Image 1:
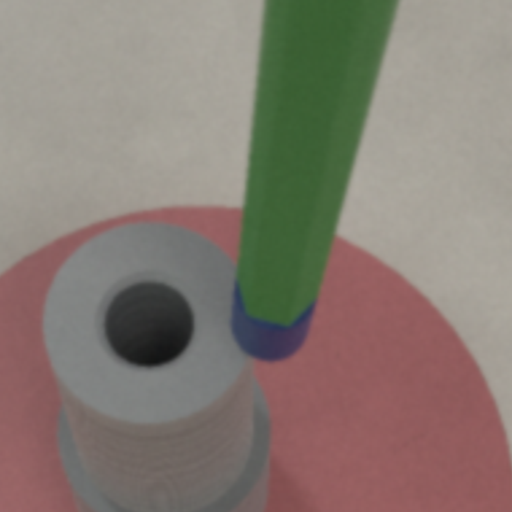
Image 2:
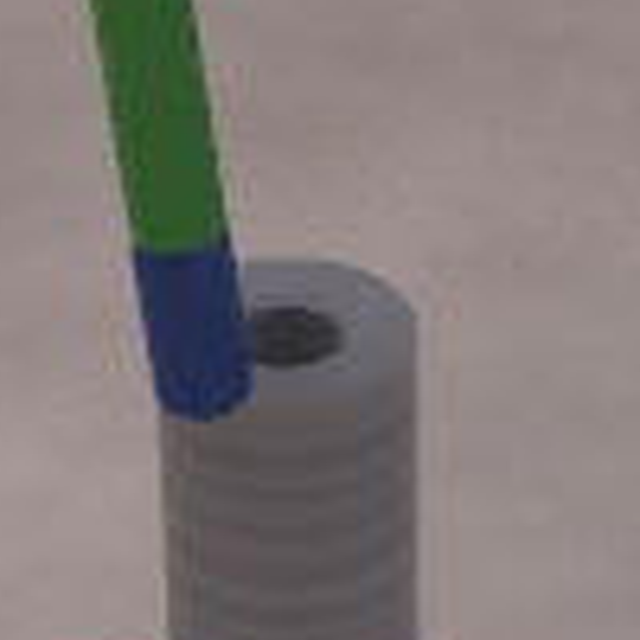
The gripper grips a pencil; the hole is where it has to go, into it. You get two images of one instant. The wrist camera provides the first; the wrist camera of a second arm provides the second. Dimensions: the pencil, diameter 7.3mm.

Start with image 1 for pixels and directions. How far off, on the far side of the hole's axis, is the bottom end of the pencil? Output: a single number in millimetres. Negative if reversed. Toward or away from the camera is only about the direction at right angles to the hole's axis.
-1
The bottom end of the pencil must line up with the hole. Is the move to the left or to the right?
left
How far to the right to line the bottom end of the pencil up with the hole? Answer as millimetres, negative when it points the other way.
-11
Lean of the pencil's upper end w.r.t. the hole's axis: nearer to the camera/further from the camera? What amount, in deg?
nearer, 6 degrees
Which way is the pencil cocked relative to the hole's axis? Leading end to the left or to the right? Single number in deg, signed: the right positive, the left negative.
-1
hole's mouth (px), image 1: (149, 321)
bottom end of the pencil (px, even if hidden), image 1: (269, 325)
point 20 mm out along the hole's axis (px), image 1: (137, 240)
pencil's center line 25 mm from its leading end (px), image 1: (283, 252)
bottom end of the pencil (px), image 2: (206, 400)
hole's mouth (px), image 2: (285, 329)
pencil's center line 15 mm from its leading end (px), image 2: (177, 222)
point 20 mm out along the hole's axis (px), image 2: (279, 92)
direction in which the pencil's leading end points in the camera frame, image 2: [0.13, 0.74, 0.66]
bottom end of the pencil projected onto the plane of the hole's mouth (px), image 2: (206, 405)
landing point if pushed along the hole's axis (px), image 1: (269, 327)
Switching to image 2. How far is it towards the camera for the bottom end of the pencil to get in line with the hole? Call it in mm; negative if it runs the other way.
-10
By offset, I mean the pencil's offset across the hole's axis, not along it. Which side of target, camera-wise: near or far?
Near.
